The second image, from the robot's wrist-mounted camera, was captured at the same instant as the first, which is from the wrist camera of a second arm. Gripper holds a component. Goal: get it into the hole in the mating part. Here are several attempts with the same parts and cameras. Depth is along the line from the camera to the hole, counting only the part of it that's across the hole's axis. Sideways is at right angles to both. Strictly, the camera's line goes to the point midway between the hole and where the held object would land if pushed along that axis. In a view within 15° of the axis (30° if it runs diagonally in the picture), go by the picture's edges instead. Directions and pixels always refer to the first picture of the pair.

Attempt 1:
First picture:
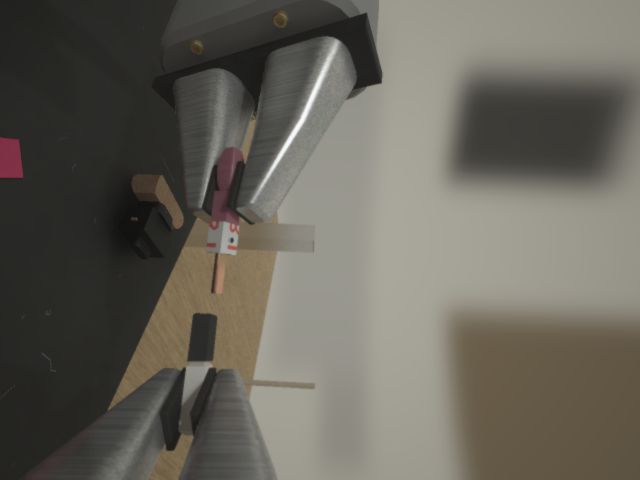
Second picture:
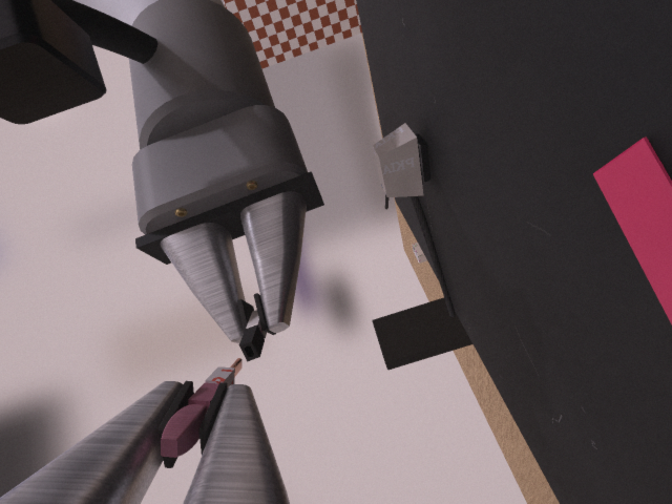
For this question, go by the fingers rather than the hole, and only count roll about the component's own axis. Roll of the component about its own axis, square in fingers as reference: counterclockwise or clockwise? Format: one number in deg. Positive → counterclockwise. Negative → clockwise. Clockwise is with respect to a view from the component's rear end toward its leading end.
0
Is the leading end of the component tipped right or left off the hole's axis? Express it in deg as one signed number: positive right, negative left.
0
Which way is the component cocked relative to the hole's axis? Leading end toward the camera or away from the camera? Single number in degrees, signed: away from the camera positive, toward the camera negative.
12
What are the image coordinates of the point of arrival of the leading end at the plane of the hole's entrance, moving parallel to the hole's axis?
(214, 314)

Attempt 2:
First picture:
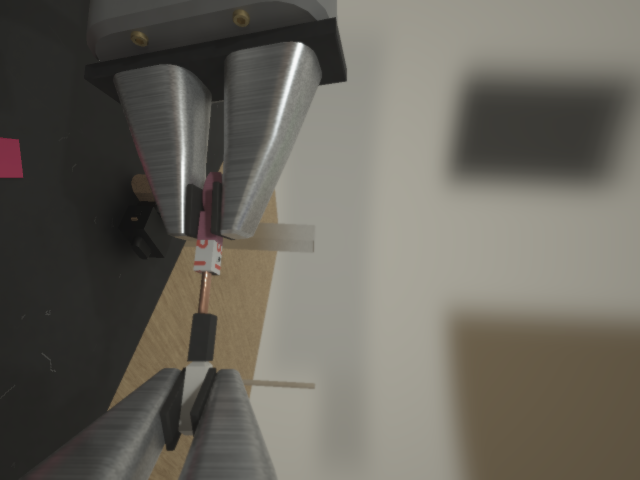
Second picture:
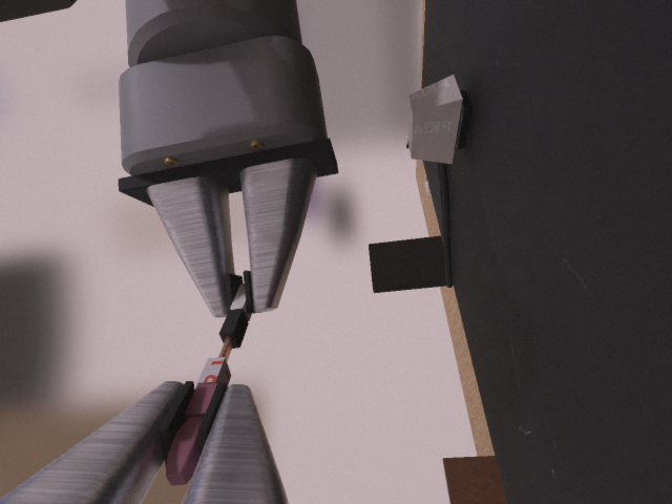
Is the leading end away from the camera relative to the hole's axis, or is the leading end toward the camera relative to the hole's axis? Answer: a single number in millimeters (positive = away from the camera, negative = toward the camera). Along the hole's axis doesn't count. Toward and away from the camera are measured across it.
-0.6
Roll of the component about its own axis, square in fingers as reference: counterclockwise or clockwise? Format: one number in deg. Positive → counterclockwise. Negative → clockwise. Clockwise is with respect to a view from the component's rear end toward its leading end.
10
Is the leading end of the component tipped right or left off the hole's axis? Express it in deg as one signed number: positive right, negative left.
1
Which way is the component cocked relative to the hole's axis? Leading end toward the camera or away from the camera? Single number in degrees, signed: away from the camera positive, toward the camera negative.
0
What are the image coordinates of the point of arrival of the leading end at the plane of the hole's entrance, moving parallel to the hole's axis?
(202, 314)

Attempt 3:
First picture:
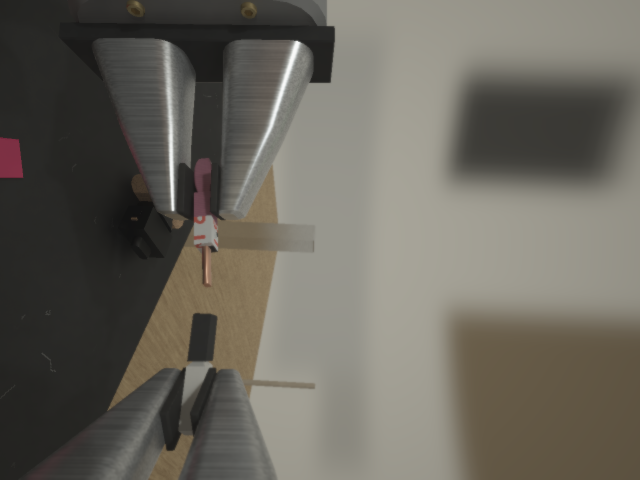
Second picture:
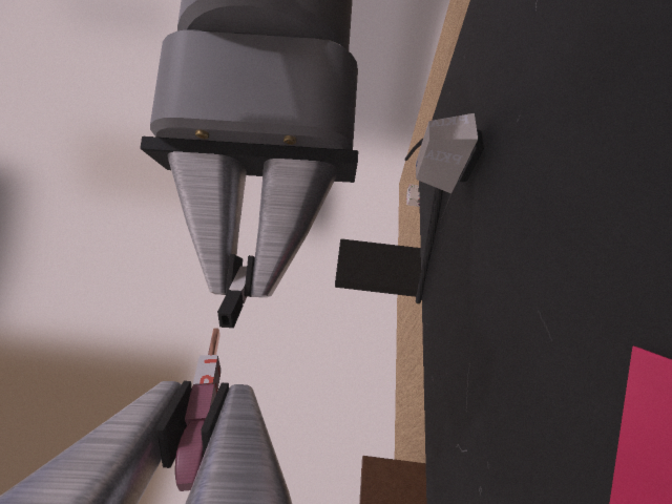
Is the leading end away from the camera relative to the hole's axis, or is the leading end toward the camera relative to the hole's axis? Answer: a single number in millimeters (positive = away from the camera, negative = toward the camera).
-2.3
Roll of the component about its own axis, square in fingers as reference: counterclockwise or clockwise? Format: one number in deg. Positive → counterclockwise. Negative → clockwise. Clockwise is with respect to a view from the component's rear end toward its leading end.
0
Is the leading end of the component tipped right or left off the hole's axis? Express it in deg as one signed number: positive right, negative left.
7
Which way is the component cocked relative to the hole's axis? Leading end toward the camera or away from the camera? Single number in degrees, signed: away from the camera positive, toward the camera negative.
-9
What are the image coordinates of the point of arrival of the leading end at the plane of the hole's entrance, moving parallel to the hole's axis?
(203, 313)

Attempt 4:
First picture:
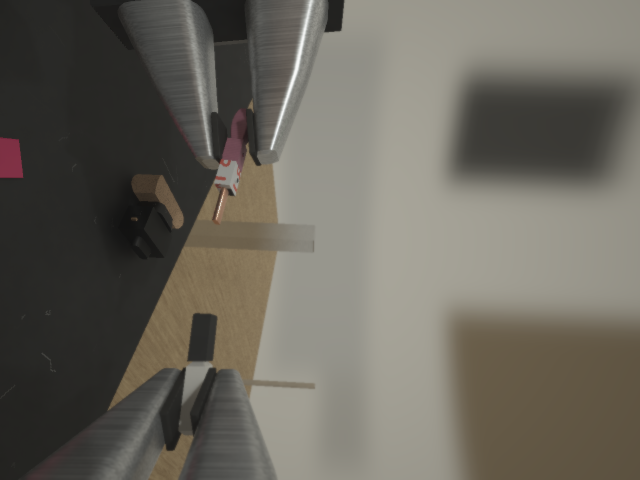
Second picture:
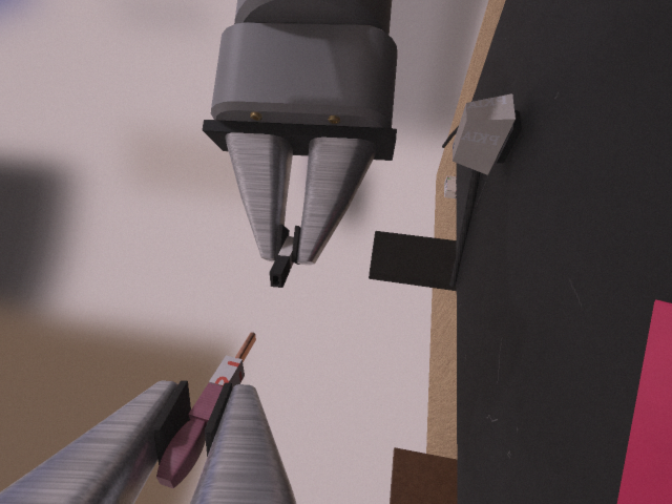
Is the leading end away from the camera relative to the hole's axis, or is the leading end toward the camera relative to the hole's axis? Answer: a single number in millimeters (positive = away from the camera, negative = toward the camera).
1.4
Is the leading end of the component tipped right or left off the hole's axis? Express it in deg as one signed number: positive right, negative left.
-8
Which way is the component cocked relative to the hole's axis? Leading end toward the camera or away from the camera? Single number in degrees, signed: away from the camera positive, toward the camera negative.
-1
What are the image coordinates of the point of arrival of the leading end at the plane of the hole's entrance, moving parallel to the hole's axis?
(205, 314)

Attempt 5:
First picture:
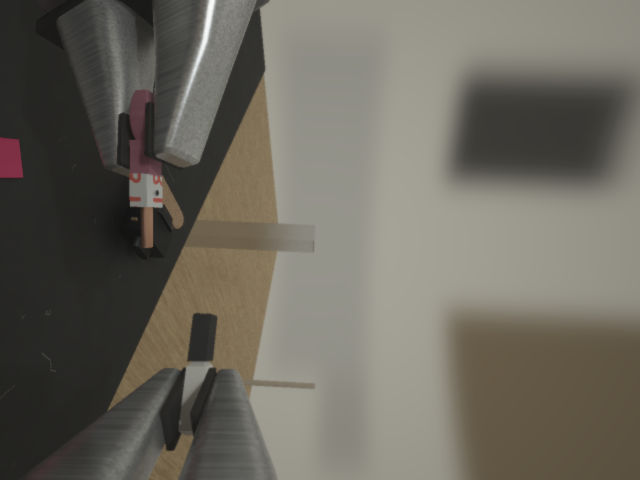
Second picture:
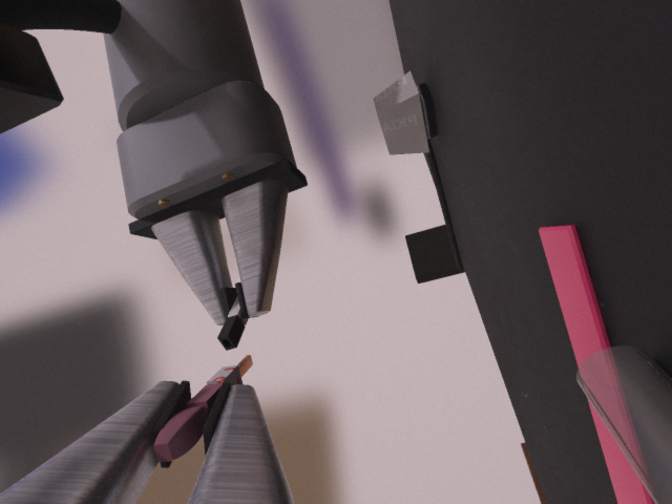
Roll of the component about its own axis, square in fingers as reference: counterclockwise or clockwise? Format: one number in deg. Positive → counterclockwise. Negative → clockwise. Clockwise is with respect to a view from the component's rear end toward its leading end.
16
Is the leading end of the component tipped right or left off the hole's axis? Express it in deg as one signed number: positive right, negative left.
8
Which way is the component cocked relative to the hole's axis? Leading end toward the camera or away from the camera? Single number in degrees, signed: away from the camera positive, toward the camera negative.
20
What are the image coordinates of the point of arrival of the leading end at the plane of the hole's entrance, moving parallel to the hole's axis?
(135, 311)
